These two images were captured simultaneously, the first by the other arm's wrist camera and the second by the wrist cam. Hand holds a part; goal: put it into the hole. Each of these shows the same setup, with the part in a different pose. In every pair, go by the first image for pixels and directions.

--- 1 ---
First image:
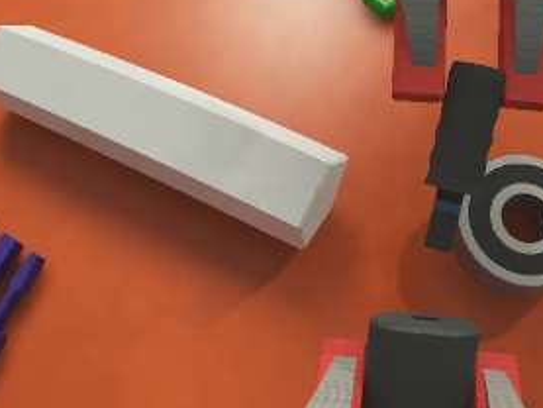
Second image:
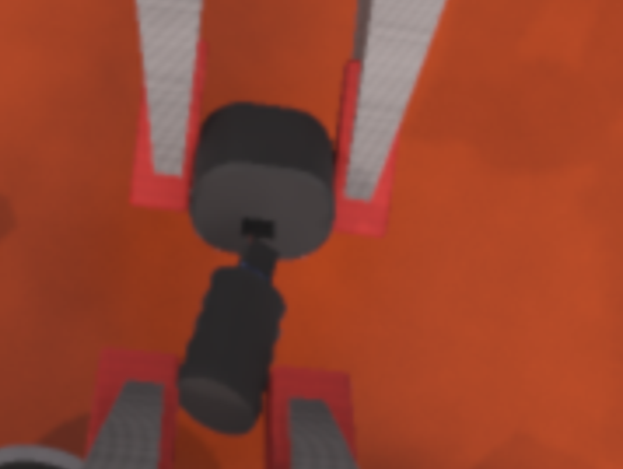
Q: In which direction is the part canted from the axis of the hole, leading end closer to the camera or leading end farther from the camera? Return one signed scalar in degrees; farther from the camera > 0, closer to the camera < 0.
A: 3
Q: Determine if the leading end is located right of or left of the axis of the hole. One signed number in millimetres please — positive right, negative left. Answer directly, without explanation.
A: 0.8
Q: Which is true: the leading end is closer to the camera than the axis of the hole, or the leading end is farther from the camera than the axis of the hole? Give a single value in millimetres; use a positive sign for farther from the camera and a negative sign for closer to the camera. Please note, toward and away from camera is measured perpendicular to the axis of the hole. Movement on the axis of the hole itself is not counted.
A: -6.3
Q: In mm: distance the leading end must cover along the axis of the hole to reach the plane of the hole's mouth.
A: 14.0 mm

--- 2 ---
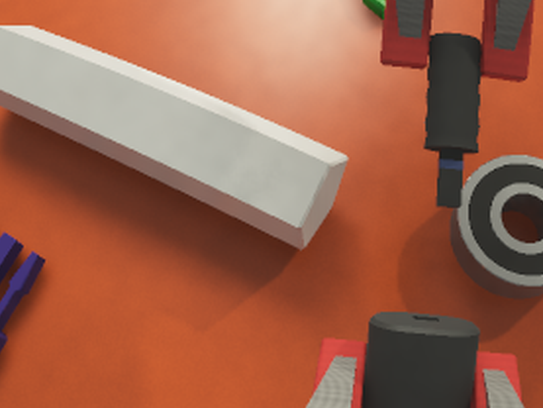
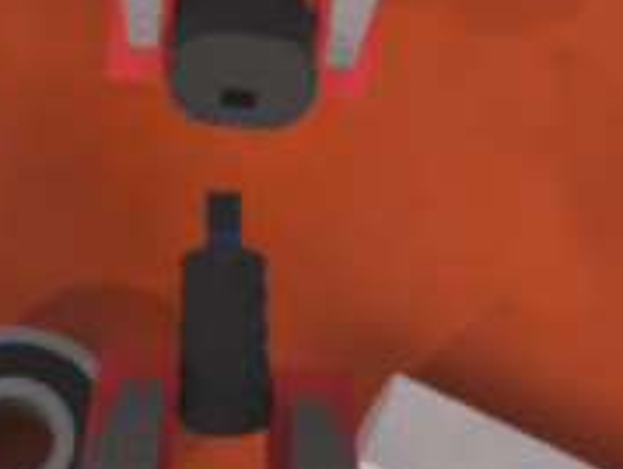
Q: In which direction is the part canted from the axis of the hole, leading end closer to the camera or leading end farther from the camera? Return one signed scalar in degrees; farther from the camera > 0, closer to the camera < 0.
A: -6
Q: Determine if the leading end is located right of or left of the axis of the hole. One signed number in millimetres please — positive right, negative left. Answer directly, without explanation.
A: 2.3
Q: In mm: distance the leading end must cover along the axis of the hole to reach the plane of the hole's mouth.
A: 21.7 mm

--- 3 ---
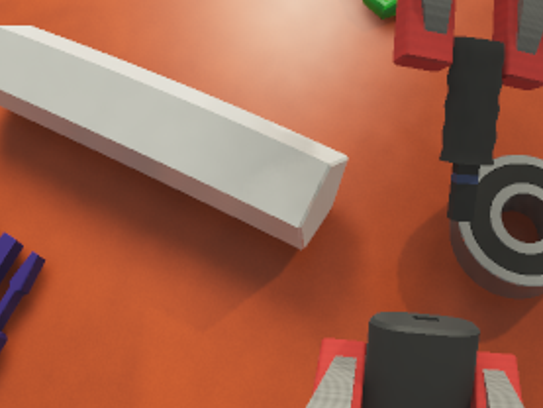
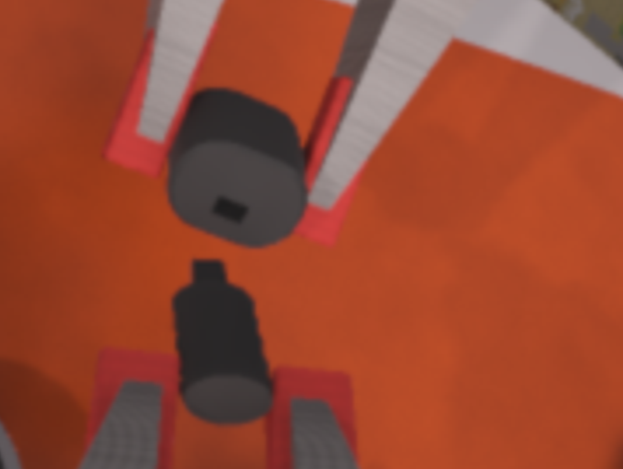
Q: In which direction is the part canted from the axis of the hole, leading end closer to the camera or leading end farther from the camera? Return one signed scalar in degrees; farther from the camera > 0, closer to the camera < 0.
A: 10
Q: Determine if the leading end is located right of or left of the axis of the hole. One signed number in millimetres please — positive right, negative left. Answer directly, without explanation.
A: 4.6
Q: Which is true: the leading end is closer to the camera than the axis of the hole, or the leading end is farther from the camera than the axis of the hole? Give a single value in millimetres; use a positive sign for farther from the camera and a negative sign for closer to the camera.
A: -1.0
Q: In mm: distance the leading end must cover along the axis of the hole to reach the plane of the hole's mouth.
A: 19.5 mm

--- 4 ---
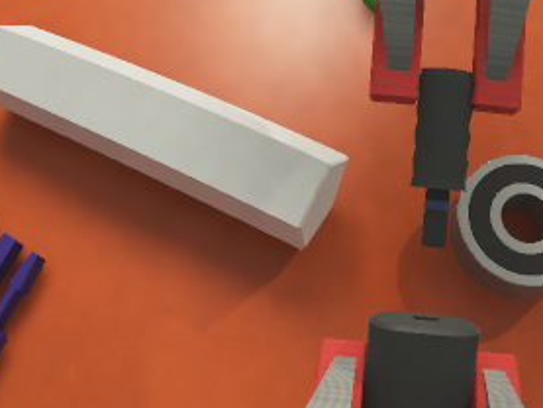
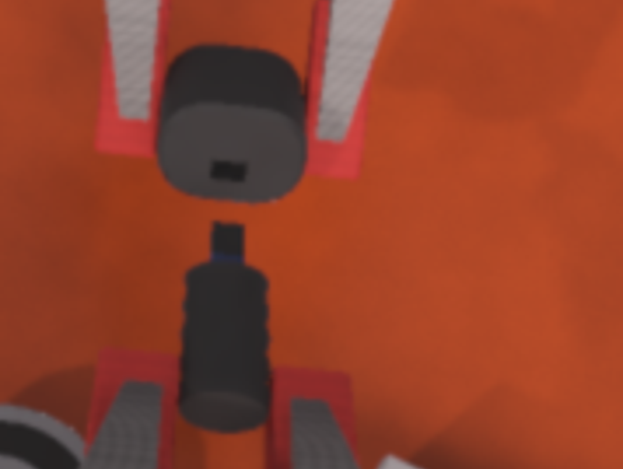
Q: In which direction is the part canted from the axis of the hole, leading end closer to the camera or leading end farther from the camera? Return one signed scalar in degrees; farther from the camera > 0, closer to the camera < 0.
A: 0
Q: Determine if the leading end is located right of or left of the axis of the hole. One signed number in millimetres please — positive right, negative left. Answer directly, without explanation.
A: 0.0
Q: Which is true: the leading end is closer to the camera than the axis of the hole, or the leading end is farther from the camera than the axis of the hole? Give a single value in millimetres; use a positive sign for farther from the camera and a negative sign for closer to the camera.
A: 0.0
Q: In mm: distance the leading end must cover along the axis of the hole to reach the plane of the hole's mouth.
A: 13.9 mm

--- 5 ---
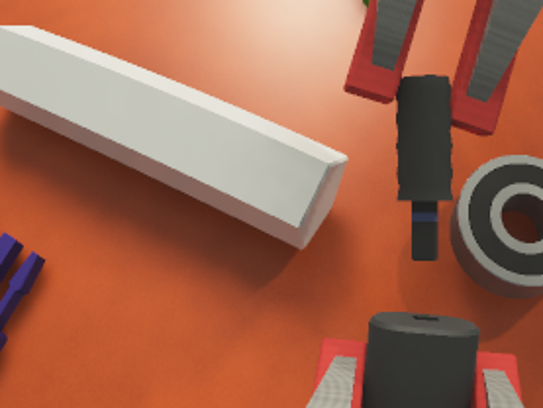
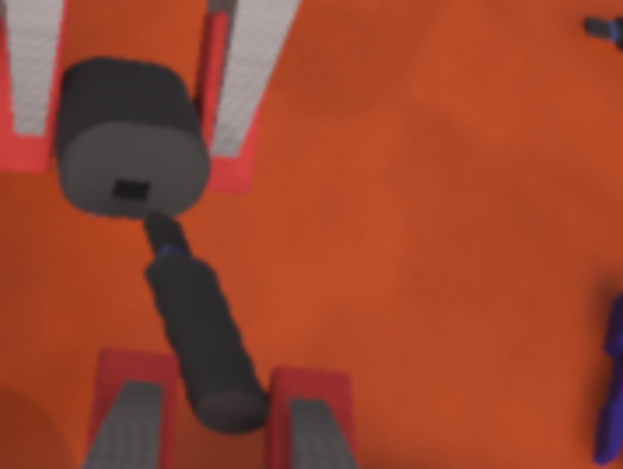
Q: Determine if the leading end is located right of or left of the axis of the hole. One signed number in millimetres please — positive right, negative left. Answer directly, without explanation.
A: -1.2
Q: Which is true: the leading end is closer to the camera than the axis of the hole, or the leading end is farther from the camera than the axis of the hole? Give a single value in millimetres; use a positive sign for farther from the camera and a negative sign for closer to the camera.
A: -3.8
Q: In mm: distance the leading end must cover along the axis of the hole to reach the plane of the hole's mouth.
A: 11.6 mm
